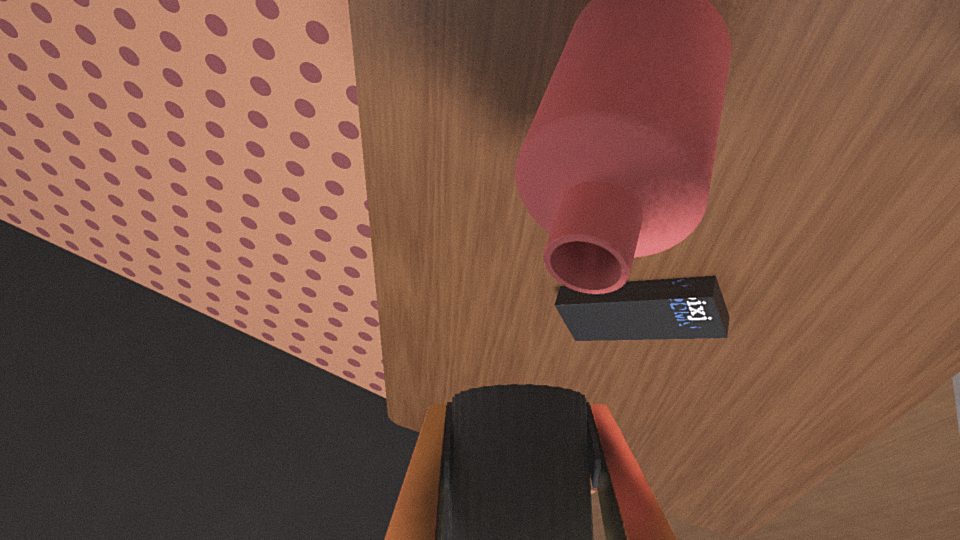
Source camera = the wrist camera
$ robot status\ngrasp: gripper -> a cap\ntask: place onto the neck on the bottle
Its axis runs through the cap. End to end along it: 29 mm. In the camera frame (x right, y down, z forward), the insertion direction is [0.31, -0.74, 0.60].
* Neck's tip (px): [585, 266]
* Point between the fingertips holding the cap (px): [517, 414]
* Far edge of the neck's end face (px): [577, 291]
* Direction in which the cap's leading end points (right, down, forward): [0.01, -0.92, 0.39]
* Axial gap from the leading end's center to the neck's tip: 41.3 mm
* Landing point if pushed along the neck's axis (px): [565, 253]

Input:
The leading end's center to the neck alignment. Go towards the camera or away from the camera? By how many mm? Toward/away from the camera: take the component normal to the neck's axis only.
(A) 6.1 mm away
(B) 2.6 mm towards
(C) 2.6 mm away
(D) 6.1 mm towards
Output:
C

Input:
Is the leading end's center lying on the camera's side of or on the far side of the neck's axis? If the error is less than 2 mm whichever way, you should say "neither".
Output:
Camera's side

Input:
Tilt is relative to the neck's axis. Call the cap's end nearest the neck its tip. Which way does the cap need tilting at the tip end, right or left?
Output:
Right

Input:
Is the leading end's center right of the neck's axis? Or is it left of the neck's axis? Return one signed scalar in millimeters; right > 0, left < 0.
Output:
-5.4

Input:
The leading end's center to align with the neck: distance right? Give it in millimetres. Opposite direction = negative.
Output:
+5.4

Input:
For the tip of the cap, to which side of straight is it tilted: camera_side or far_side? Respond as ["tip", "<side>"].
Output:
["tip", "camera_side"]
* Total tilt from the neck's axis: 24°
